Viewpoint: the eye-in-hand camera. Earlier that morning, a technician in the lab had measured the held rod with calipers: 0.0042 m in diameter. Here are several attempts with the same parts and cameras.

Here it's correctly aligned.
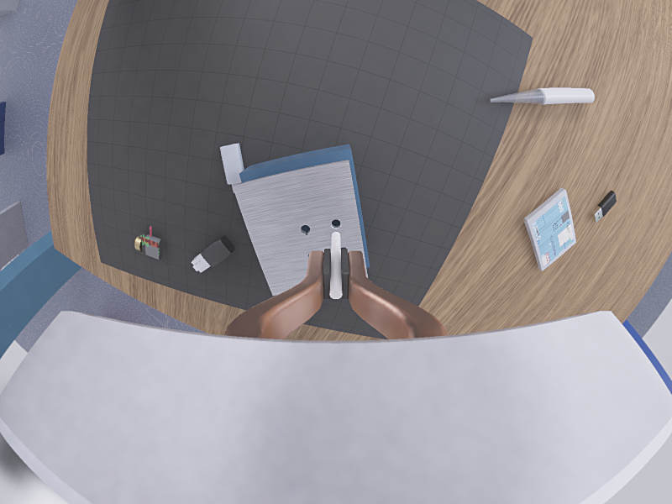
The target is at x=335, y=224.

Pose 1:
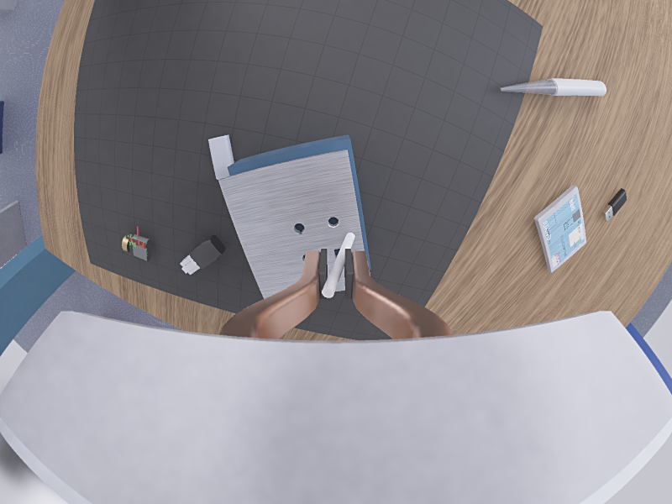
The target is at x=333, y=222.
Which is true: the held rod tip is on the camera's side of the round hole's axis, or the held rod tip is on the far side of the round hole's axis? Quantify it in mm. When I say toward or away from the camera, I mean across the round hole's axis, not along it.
7.6 mm to the far side

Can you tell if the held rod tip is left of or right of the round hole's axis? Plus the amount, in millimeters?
7.7 mm right

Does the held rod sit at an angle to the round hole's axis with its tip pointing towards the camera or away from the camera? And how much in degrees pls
1 degree away
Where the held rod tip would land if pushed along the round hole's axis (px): x=350, y=235
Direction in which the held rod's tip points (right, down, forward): [0.22, -0.49, 0.85]

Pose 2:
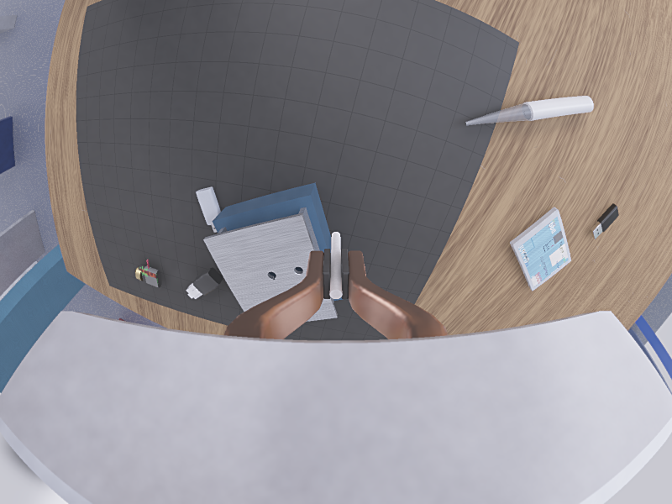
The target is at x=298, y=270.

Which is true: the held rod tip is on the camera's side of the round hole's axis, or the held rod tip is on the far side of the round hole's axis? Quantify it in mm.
29.4 mm to the camera's side

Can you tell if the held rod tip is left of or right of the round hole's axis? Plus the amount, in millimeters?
15.3 mm right

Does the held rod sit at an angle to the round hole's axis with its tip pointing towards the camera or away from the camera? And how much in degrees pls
3 degrees away
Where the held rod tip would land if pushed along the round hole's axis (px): x=336, y=230
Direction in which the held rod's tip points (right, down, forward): [0.00, -0.51, 0.86]

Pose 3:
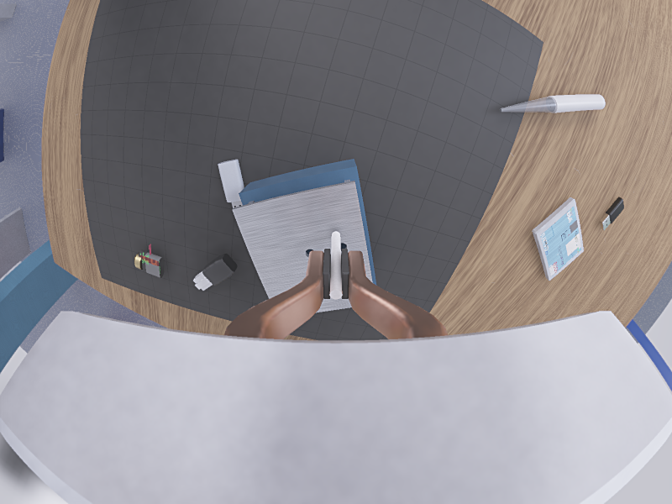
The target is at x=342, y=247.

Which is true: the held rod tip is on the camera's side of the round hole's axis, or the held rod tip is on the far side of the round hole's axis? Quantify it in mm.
8.0 mm to the camera's side

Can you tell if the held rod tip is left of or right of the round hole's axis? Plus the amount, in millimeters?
2.8 mm left

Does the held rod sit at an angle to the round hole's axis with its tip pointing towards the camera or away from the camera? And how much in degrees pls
0 degrees
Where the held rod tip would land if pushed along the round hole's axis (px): x=335, y=233
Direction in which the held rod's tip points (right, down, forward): [0.00, -0.51, 0.86]

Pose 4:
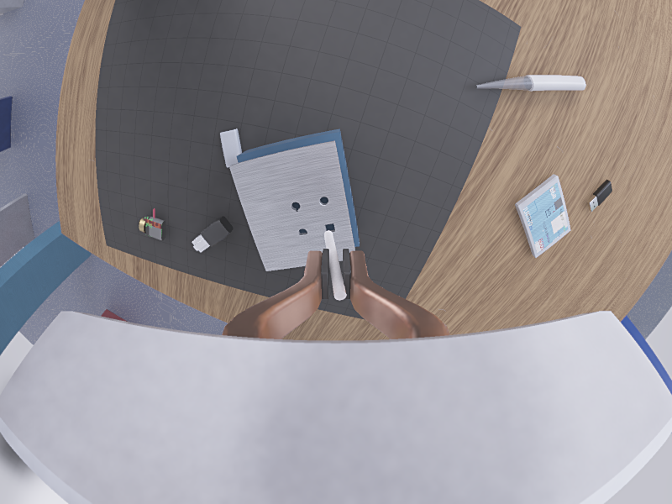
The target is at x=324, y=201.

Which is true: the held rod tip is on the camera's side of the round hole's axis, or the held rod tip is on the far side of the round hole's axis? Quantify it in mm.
6.2 mm to the far side

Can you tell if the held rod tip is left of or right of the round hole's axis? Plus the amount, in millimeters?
4.6 mm right
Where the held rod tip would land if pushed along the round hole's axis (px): x=330, y=212
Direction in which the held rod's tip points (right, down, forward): [-0.12, -0.53, 0.84]

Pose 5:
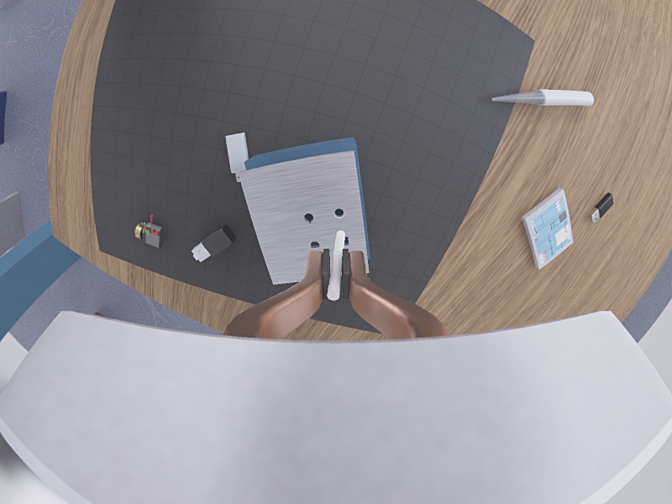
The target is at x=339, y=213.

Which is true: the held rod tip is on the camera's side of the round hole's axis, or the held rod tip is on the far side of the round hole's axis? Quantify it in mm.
3.7 mm to the far side

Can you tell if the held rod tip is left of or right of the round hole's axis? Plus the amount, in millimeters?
0.4 mm right

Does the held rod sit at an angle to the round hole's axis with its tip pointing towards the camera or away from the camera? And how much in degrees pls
2 degrees towards
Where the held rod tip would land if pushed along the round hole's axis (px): x=340, y=219
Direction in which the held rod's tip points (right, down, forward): [0.07, -0.53, 0.85]
